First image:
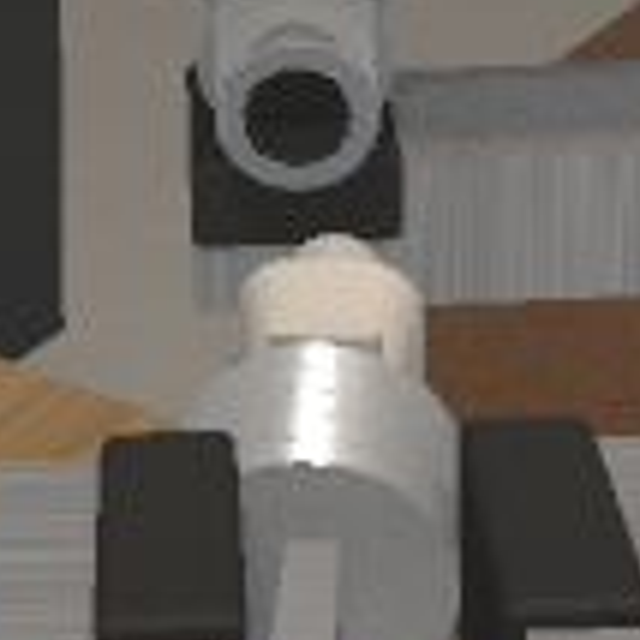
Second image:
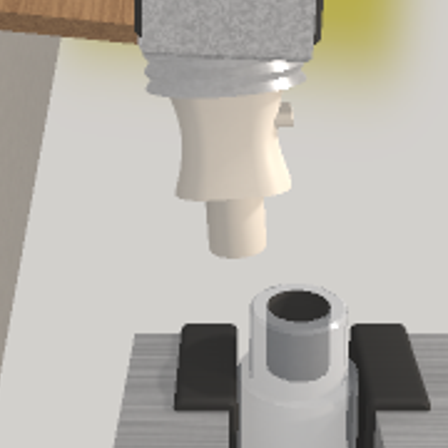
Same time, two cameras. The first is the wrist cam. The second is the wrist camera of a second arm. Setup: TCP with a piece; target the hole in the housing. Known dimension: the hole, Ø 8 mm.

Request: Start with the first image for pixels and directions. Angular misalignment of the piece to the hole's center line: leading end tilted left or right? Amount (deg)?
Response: 5 degrees right
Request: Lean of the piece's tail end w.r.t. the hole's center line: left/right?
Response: left
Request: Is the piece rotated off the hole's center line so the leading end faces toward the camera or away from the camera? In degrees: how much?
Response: 4 degrees toward
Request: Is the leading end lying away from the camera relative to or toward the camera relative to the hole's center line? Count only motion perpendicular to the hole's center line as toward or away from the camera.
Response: away
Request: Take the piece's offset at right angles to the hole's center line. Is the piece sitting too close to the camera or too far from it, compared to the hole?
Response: Too far
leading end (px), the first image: (336, 274)
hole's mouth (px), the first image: (297, 117)
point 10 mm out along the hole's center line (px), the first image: (299, 185)
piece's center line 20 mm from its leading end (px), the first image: (322, 469)
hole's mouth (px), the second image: (298, 305)
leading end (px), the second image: (238, 248)
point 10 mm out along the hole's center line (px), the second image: (299, 231)
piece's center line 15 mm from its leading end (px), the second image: (229, 127)
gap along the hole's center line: 8.9 mm
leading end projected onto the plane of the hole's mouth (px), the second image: (238, 315)
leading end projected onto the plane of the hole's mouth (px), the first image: (332, 210)
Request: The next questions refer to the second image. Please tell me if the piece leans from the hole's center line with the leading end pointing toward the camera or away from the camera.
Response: toward
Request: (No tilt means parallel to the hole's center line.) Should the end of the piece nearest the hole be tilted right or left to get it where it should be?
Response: left
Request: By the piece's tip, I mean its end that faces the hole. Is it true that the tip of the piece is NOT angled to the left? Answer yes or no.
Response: yes
